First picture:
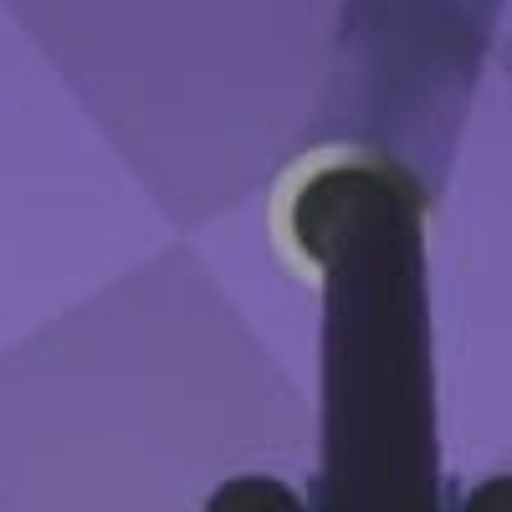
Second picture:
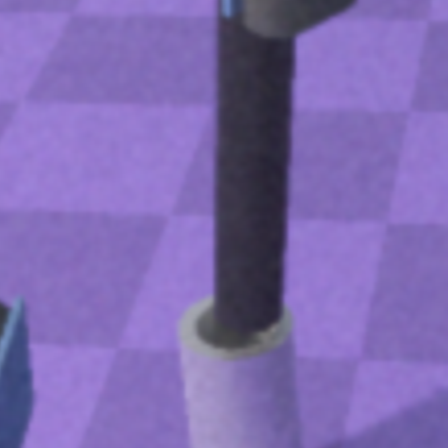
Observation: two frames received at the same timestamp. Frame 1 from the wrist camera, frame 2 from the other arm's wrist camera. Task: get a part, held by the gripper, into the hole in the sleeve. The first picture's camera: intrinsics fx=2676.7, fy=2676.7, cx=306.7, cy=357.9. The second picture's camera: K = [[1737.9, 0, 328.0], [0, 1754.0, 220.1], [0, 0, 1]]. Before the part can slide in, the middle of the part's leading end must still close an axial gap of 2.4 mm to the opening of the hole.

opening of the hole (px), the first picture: (351, 221)
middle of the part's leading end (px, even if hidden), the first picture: (373, 233)
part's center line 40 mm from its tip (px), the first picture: (380, 481)
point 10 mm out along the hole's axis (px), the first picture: (332, 272)
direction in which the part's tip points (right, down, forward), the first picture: [0.01, -0.45, 0.89]
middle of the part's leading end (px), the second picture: (248, 313)
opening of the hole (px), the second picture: (235, 324)
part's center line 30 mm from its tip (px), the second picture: (254, 97)
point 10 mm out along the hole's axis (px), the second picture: (229, 252)
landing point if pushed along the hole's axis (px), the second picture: (249, 330)
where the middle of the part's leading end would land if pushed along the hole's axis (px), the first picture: (377, 221)

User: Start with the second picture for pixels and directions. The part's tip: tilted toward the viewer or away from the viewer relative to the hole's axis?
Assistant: away

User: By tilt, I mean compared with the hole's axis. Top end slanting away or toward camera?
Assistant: toward

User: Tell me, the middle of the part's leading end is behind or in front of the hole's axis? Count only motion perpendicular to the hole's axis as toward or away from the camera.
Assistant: in front

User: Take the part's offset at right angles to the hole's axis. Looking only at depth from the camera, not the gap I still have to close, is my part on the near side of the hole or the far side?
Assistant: It's on the near side.

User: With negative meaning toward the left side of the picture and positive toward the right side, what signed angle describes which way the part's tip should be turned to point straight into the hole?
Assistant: +5.1°

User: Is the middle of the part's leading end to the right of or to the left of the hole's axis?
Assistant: right

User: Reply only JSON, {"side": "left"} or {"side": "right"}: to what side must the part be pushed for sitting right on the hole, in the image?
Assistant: {"side": "left"}
